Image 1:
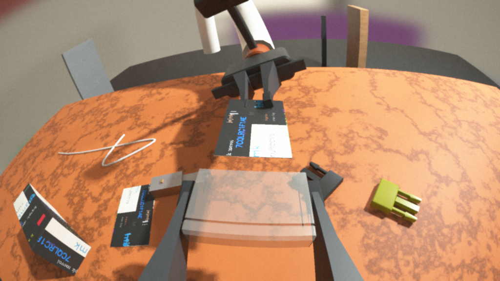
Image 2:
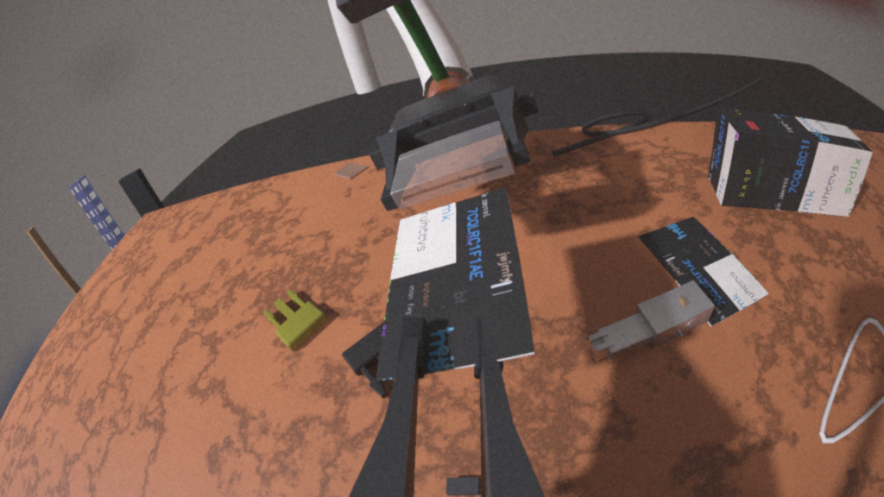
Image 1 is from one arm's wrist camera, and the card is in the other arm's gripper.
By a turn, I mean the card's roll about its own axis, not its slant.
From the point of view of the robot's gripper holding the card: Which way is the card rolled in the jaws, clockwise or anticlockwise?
anticlockwise

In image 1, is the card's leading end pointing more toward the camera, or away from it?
toward

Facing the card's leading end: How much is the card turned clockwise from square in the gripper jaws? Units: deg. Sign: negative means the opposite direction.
22
